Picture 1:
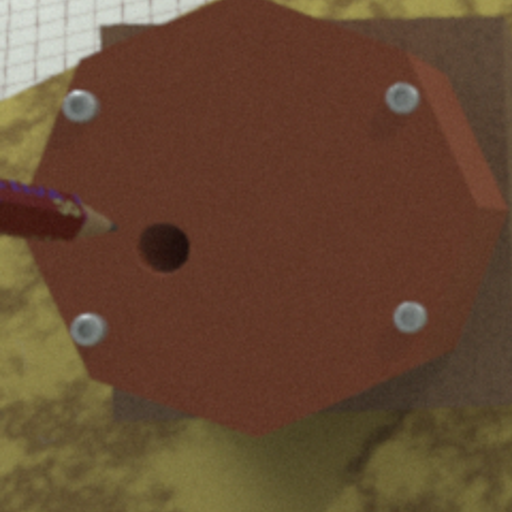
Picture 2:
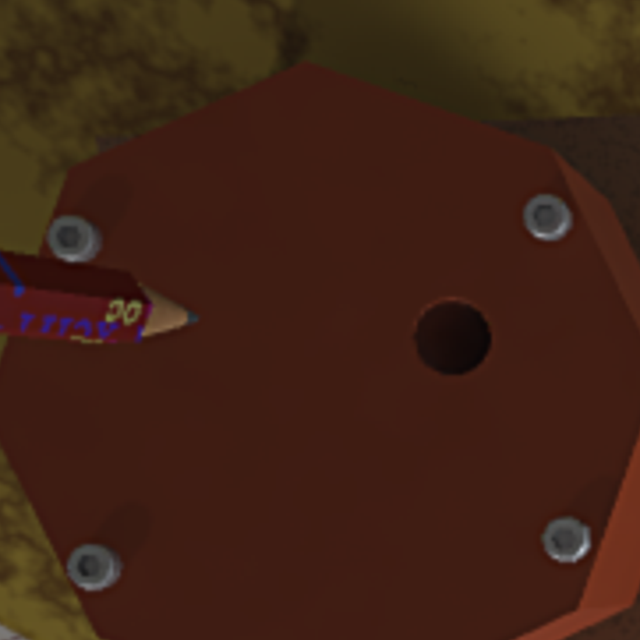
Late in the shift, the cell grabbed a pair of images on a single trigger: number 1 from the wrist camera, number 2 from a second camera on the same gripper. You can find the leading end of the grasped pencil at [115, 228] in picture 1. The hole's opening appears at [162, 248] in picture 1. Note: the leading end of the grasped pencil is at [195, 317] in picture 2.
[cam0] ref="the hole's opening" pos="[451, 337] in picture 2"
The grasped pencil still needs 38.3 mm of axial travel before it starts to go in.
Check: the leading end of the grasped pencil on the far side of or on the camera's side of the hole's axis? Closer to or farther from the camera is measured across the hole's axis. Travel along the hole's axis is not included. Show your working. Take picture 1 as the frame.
Picture 1: leading end at [115, 228], hole at [162, 248]
Picture 2: leading end at [195, 317], hole at [451, 337]
Let g be the gap along the axis, d the offset away from picture 1's camera, and s the offset downward in picture 1
s ≈ -4.1 mm
In picture 1 it looks 6.9 mm out along the axis: 0.52 g + 0.85 d + 0.01 s = 6.9
In picture 2 it looks 26.8 mm out along the axis: 0.41 g - 0.83 d + 0.38 s = 26.8
Solving: g = 38.3 mm, d = -15.3 mm
So: camera's side
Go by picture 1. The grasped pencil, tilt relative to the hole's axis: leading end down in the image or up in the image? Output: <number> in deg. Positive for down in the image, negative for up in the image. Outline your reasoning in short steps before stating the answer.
Leading end at [115, 228]
20 mm back along its center line: [34, 213]
If it were straight, that would be at [30, 227]
The difference has a component of 13.7 px up in the image
At about 6.26 px/mm, that's 13.7 / 6.26 = 2.2 mm
Its back end leans asin(2.2 / 20) = 6° that way, so its leading end points down in the image
So: 6
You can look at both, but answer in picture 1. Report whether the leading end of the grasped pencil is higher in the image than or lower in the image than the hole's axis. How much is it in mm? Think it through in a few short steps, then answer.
Leading end at [115, 228], hole at [162, 248]
Gap along the axis ≈ 38.3 mm
Pushed straight in, it lands at [231, 229]
Its miss has a component of 18.4 px up in the image
Scale that way ≈ 4.45 px/mm
Offset = 18.4 / 4.45 = 4.1 mm
So: 4.1 mm higher
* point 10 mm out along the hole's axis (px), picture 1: [132, 249]
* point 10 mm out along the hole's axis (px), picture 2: [422, 325]
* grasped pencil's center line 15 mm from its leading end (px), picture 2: [108, 306]
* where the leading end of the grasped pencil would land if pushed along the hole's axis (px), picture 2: [351, 366]
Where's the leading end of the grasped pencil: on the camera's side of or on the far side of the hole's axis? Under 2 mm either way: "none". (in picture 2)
far side
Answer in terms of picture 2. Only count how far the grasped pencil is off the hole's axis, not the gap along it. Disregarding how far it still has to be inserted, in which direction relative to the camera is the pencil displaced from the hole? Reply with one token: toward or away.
away
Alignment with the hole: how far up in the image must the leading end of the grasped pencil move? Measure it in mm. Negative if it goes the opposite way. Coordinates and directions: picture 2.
9.4
